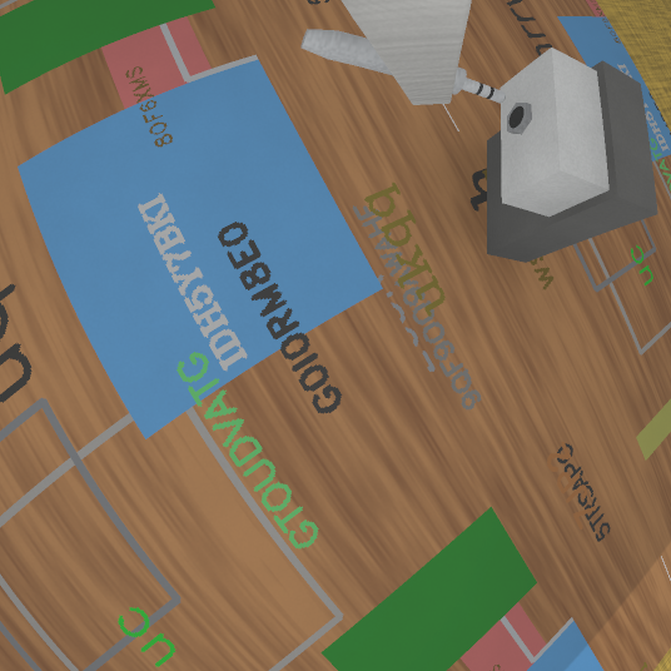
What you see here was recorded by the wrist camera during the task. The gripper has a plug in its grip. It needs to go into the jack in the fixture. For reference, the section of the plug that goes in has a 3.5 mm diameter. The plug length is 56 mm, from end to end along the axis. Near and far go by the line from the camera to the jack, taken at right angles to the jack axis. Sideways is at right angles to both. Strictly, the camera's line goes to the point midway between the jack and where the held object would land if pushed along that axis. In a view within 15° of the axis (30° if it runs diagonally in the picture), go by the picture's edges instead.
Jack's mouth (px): [516, 117]
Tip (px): [503, 98]
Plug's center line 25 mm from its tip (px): [421, 69]
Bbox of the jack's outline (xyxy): [511, 110, 521, 123]
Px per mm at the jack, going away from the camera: 1.9
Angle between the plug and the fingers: 56 deg
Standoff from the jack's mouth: 3 mm
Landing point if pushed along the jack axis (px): [510, 101]

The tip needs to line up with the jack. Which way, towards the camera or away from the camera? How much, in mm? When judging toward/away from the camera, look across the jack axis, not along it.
6 mm towards

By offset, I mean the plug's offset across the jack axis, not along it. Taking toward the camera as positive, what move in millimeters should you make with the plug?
6 mm
